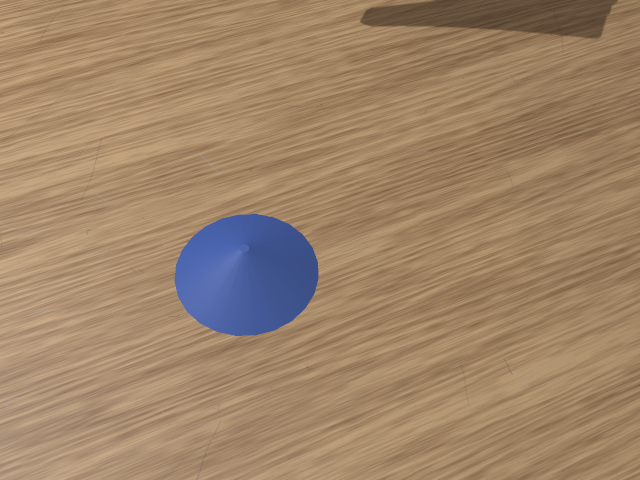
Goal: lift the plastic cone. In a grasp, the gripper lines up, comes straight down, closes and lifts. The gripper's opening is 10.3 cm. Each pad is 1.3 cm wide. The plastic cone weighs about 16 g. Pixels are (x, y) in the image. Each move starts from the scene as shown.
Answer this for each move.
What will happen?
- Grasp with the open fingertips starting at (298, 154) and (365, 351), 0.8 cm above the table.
The fingers miss it, and close on air.
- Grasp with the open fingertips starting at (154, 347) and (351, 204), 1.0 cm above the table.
It slips out of the fingers as they lift.
